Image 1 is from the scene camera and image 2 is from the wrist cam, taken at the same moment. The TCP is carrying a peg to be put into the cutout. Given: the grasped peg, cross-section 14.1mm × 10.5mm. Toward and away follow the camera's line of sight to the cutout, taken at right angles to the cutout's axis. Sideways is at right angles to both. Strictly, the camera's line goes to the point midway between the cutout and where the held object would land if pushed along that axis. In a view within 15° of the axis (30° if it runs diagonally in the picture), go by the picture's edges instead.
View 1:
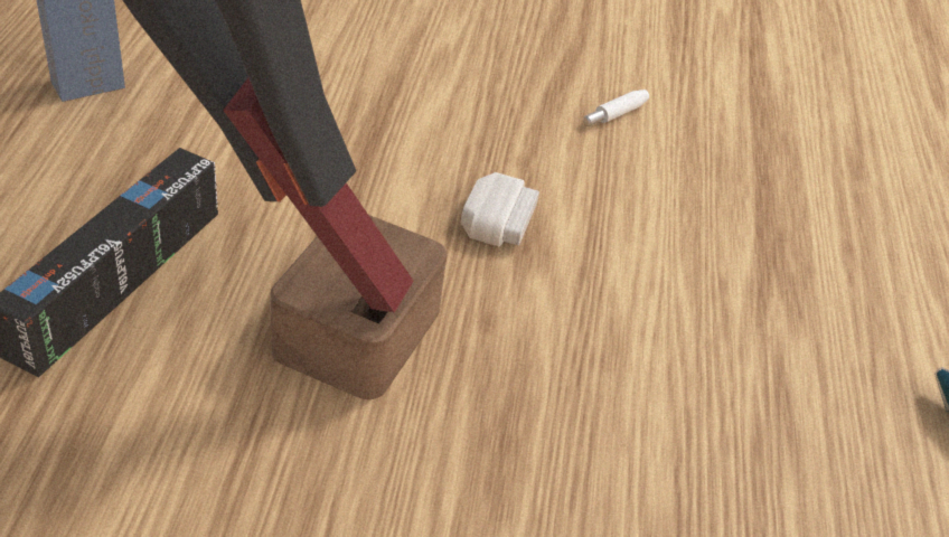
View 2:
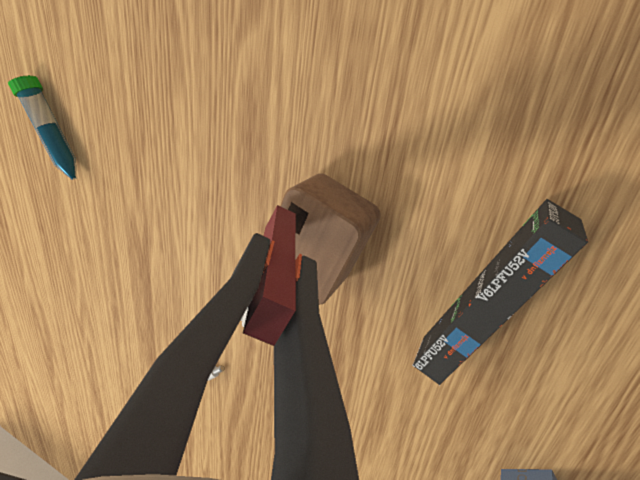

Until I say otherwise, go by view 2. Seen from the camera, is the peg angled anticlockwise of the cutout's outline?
No
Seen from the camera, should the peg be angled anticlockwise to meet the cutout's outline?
Yes
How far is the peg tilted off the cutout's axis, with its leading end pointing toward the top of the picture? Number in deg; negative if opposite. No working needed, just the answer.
15
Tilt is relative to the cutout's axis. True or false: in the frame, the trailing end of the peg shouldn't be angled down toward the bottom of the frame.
True
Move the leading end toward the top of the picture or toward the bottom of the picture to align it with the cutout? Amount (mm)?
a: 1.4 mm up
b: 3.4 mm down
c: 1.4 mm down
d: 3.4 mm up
b
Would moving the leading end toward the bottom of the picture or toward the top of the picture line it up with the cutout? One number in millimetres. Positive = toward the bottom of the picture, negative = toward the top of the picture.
3.4
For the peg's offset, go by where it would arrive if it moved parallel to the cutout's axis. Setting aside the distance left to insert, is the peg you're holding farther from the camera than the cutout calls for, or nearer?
Farther
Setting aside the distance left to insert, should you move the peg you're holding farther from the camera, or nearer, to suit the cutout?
Nearer
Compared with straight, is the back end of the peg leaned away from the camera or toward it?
Toward the camera
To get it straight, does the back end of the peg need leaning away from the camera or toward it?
Away from the camera
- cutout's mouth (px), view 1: (374, 304)
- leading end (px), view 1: (392, 294)
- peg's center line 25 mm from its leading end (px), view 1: (359, 248)
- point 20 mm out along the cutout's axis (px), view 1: (377, 263)
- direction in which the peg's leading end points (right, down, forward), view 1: [0.39, 0.63, 0.67]
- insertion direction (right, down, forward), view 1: [-0.12, 0.72, 0.69]
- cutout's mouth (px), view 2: (295, 218)
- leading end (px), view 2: (280, 220)
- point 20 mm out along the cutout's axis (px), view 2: (274, 232)
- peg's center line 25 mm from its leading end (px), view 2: (278, 237)
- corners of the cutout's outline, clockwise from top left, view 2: (291, 202), (308, 213), (299, 235), (282, 224)
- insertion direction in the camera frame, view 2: [0.44, -0.36, 0.82]
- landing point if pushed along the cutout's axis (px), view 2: (285, 217)
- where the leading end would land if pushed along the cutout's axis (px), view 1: (391, 305)
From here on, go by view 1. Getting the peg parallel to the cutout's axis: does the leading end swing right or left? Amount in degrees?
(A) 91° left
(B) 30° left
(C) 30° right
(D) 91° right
B
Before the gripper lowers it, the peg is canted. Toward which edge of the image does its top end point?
Left
